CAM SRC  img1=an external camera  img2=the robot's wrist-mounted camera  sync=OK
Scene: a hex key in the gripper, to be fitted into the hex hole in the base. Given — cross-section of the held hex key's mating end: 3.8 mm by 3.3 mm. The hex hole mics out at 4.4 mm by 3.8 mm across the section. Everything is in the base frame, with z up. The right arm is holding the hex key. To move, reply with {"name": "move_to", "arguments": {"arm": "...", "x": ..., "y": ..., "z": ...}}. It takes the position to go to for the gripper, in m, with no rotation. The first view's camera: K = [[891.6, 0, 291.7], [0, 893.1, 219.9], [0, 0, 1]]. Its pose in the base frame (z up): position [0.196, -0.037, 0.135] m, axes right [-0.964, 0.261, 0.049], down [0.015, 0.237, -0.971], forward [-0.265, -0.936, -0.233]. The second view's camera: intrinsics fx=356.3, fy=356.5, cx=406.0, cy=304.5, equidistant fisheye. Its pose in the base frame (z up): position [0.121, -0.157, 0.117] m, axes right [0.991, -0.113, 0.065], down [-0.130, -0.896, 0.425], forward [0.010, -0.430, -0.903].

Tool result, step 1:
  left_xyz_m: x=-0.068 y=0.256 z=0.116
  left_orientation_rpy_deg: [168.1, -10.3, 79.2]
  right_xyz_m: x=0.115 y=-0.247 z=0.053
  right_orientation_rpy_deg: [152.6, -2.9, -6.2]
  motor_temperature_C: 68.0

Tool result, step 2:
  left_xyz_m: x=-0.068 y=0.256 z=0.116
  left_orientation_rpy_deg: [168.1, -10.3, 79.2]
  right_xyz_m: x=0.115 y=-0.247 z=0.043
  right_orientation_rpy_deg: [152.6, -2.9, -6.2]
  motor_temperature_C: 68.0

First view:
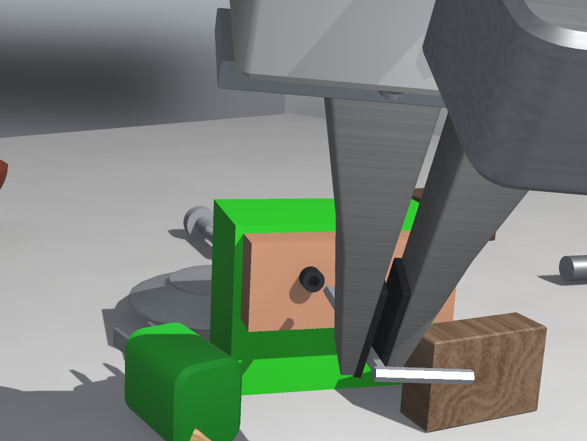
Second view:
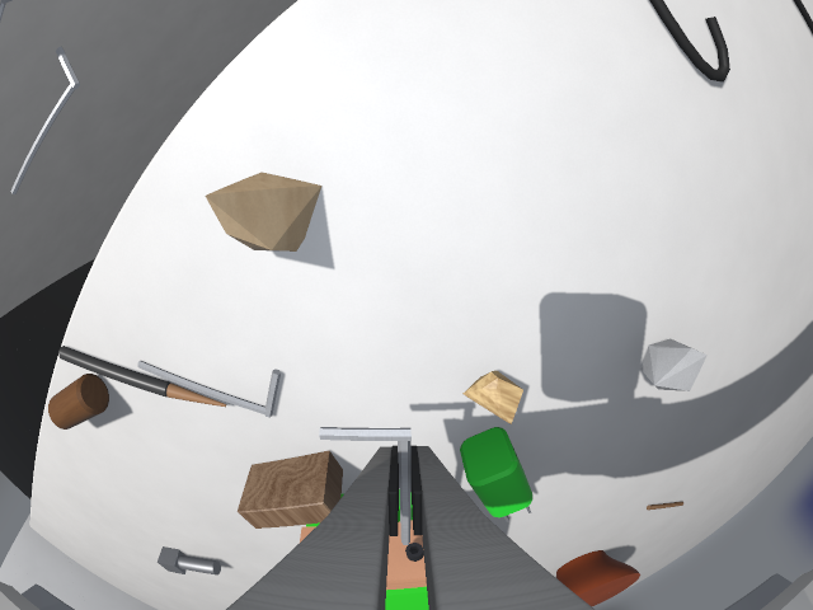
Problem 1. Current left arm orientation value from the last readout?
[168.1, -10.3, 79.2]

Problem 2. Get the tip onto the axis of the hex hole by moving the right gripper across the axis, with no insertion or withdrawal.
{"name": "move_to", "arguments": {"arm": "right", "x": 0.118, "y": -0.247, "z": 0.044}}

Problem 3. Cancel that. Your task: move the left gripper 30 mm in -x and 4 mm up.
{"name": "move_to", "arguments": {"arm": "left", "x": -0.098, "y": 0.256, "z": 0.120}}
